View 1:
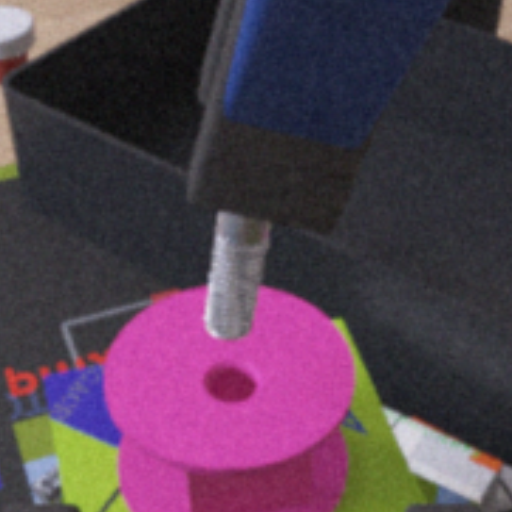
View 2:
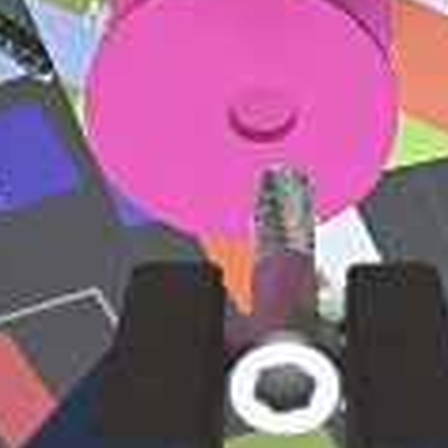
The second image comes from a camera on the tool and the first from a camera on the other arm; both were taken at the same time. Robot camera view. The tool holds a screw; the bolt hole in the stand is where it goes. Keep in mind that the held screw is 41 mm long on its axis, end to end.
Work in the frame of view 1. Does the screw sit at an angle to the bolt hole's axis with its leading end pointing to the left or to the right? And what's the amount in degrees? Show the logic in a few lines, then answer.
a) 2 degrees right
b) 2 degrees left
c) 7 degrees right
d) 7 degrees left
Leading end at x=229, y=324
20 mm back along its center line: x=242, y=232
If it were straight, that would be at x=225, y=228
The difference has a component of 16.5 px to the right
At about 6.68 px/mm, that's 16.5 / 6.68 = 2.5 mm
Its tail end leans asin(2.5 / 20) = 7° that way, so its leading end points to the left
Answer: d
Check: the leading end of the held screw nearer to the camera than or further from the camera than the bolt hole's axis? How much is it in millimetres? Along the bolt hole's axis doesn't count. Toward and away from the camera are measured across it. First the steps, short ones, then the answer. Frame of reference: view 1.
View 1: leading end at x=229, y=324, bolt hole at x=232, y=381
View 2: leading end at x=284, y=189, bolt hole at x=262, y=113
Let g be the gap along the axis, d the offset away from view 1's camera, and s the offset to the right in view 1
s ≈ -0.3 mm
In view 1 it looks 9.3 mm out along the axis: 0.68 g + 0.74 d = 9.3
In view 2 it looks 3.8 mm across the axis (right is positive): -0.99 d - 0.15 s = 3.8
Solving: g = 17.8 mm, d = -3.8 mm
Answer: nearer, 3.8 mm
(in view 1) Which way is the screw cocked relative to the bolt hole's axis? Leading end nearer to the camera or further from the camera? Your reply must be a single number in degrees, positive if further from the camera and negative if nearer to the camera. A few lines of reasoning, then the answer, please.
If it were straight, the screw would be seen about 46° from end-on
It's seen about 44° from end-on
Its tail end leans 46 - 44 = 2° nearer to the camera, so its leading end points further from the camera
Answer: 2
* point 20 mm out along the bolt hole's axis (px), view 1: x=229, y=298
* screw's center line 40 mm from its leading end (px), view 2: x=284, y=381
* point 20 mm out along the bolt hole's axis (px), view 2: x=254, y=198
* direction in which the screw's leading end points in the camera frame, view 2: [0.00, -0.37, 0.93]
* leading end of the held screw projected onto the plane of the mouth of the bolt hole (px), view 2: x=288, y=113
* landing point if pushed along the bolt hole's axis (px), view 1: x=231, y=397
